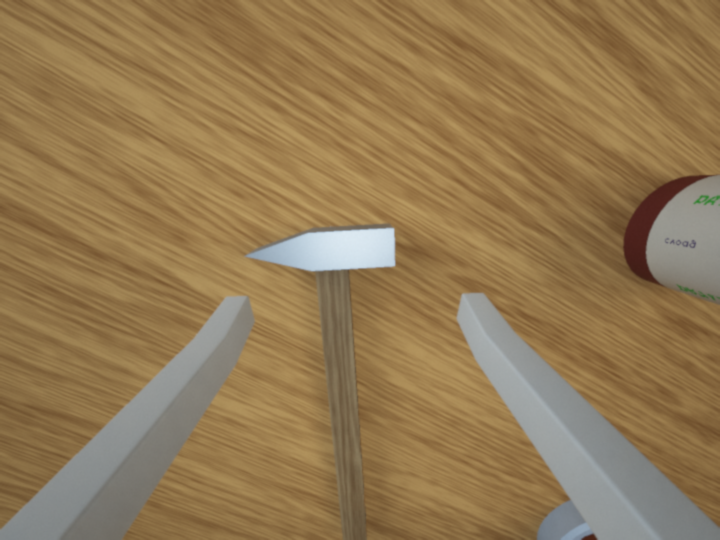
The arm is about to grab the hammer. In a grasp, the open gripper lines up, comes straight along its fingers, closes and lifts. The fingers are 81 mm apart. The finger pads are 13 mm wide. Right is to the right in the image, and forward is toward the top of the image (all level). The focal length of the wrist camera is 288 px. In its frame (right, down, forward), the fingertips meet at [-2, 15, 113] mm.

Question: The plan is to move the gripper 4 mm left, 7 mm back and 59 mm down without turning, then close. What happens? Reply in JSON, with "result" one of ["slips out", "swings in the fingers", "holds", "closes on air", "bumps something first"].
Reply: {"result": "holds"}
